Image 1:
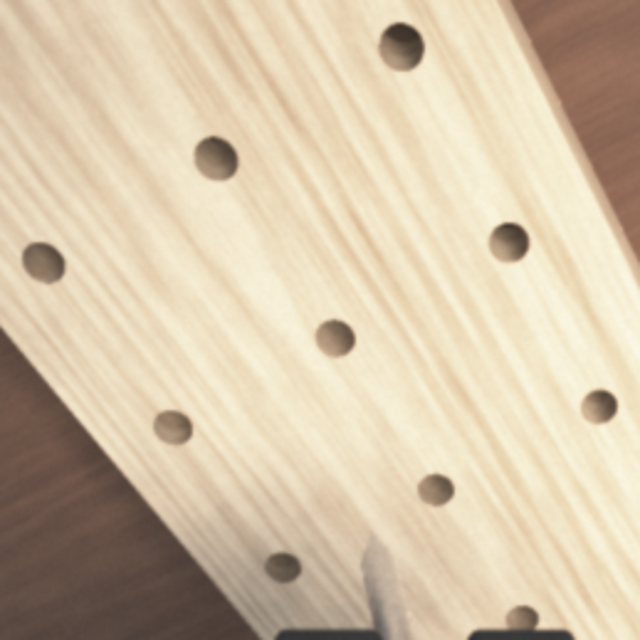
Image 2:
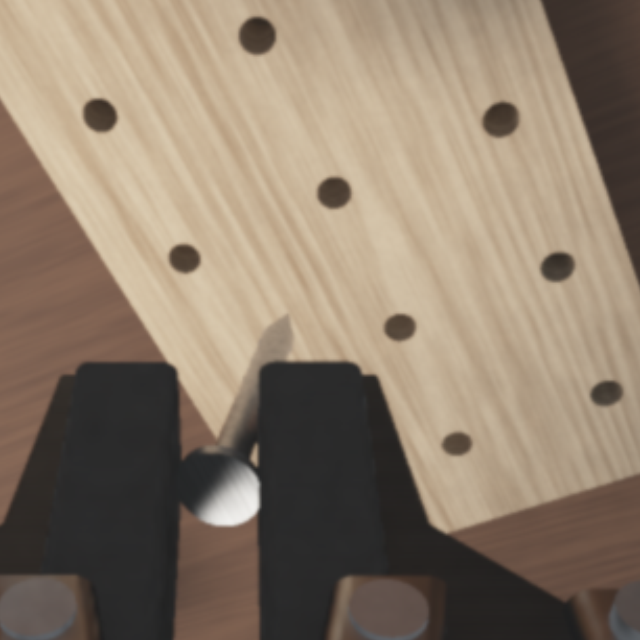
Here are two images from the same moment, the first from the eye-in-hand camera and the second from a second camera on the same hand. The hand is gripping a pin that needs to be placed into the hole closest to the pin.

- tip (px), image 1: (371, 533)
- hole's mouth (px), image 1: (335, 338)
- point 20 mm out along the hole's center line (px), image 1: (326, 435)
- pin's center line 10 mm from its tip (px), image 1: (388, 605)
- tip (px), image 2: (287, 315)
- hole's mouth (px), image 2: (334, 193)
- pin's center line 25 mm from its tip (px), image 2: (226, 467)
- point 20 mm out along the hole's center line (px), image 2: (331, 280)
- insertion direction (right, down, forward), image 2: [0.10, -0.64, 0.76]
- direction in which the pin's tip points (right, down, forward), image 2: [0.24, -0.58, 0.78]
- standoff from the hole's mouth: 31.9 mm
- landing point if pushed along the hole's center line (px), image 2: (300, 168)
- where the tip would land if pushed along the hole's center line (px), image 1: (377, 364)
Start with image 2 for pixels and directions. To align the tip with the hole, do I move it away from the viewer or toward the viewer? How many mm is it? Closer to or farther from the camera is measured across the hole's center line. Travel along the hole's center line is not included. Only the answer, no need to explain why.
away, 2.8 mm
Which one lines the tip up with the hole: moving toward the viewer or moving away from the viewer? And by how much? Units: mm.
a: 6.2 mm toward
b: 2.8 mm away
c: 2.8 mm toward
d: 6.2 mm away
b
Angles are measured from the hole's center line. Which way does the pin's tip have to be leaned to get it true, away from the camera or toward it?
Toward
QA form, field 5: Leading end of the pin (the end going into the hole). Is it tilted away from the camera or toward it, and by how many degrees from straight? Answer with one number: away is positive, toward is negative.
3°
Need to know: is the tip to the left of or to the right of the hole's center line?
left
